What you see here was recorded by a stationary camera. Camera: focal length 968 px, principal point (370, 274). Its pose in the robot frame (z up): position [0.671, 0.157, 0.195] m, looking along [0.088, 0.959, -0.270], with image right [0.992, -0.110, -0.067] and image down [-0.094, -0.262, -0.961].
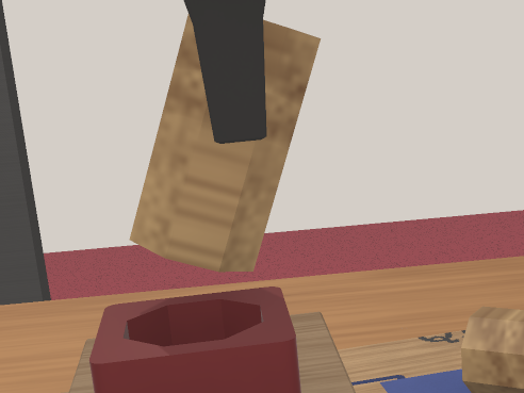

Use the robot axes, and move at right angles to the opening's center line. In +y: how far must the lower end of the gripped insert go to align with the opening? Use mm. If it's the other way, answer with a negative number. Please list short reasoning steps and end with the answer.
Move right ≈ -1.6 mm, along [1.00, 0.10, 0.00]
Move away from the camera ≈ -24.2 mm, along [-0.10, 1.00, 0.00]
y: -1.6 × 0.1 + -24.2 × 1.0 = -24.4 mm
Answer: -24.4
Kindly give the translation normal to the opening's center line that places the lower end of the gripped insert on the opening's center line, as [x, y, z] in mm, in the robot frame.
[0.7, -24.2, 0.0]
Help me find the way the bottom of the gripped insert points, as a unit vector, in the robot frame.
[-0.36, -0.02, -0.93]
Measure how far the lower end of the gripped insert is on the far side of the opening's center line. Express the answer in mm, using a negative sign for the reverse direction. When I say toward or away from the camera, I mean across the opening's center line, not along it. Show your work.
Bottom at (192, 249), opening at (194, 321)
Gap along the axis ≈ 11.4 mm
Pushed straight in, it lands at (197, 292)
Its miss has a component of 28.0 px away from the camera
Scale that way ≈ 1.16 px/mm
Offset = 28.0 / 1.16 = 24.1 mm
Answer: +24.1
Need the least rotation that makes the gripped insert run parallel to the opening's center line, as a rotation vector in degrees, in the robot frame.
[1, -21, 0]
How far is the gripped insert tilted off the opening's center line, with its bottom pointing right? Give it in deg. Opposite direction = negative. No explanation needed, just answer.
-21
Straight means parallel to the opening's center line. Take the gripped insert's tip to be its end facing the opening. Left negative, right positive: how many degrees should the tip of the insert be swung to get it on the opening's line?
21°
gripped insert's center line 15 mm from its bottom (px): (207, 193)
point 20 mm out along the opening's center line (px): (183, 237)
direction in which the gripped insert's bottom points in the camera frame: [-0.30, 0.93, 0.20]
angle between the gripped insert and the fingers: 23 degrees
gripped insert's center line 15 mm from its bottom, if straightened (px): (185, 191)
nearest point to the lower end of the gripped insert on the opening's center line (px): (188, 274)
